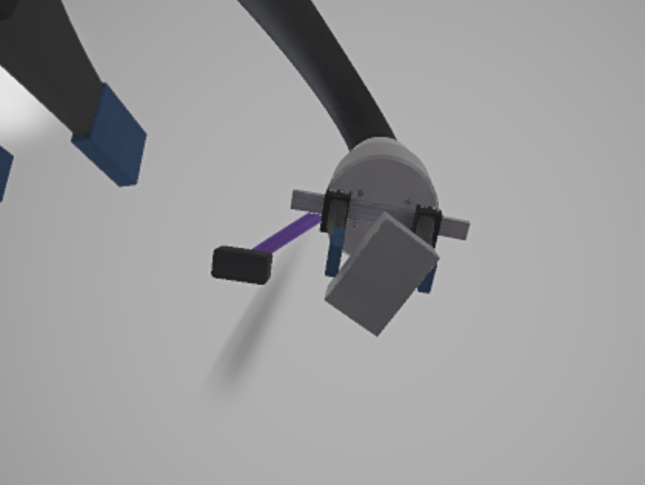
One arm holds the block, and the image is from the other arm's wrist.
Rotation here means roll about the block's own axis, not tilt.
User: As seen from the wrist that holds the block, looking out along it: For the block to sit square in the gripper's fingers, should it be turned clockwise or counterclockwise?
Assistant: Clockwise
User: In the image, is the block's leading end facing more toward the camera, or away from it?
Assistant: Toward
